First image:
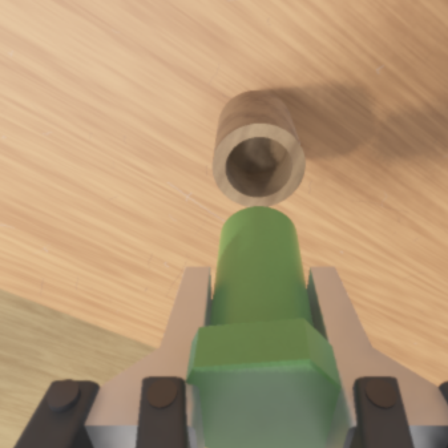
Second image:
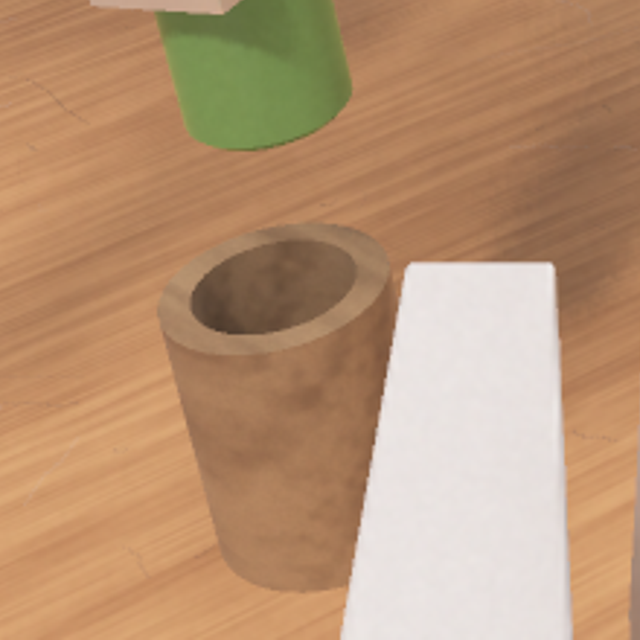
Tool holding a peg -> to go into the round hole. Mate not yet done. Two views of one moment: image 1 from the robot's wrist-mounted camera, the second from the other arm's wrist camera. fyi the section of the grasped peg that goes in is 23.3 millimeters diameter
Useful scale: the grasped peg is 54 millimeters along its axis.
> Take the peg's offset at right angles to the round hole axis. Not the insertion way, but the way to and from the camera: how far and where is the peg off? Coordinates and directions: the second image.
5.8 mm too close to the camera

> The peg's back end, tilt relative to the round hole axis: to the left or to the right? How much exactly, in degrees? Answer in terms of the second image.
left, 1°

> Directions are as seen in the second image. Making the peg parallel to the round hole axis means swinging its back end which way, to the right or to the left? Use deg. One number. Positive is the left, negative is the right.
-1

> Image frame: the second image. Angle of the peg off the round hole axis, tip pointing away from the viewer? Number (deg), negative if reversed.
1
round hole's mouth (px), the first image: (258, 168)
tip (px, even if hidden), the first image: (258, 236)
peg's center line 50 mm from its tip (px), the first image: (262, 396)
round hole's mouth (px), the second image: (273, 285)
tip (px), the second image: (270, 110)
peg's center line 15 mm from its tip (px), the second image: (245, 13)
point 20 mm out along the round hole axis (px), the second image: (244, 165)
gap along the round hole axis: 0.0302 m
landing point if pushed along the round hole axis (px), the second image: (313, 297)
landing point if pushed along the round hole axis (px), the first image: (254, 187)
